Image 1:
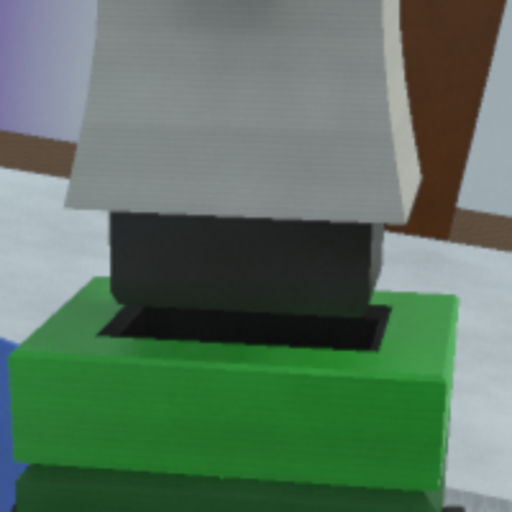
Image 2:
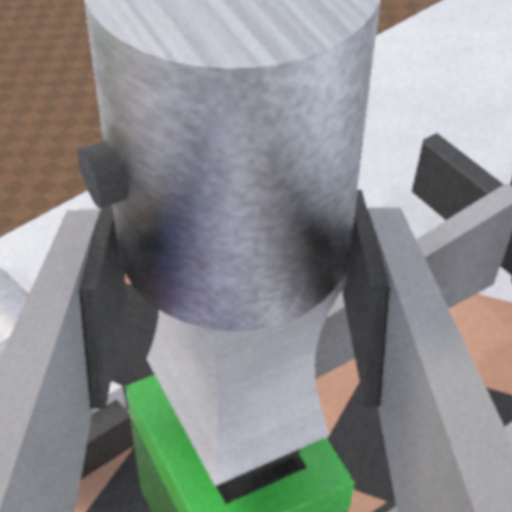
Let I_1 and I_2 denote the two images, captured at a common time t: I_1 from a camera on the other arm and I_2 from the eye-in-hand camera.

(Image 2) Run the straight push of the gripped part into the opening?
Yes. It's lined up and straight, so slide it straight in.

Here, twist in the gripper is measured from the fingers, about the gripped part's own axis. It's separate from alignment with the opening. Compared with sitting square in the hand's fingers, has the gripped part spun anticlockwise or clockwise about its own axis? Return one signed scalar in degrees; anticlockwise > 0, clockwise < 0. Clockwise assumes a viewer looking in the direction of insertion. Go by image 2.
26
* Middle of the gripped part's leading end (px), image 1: [250, 293]
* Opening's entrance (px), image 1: [249, 320]
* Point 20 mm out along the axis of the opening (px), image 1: [253, 75]
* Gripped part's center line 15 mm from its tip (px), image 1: [253, 109]
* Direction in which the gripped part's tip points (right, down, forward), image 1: [-0.01, 0.90, 0.44]
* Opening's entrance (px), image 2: [235, 431]
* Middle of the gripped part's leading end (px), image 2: [235, 424]
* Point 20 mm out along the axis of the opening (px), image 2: [235, 362]
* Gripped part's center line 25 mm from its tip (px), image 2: [234, 334]
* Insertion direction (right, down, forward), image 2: [0.01, 0.67, 0.74]
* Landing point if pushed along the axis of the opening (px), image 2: [235, 431]
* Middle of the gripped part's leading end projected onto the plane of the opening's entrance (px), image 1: [250, 320]
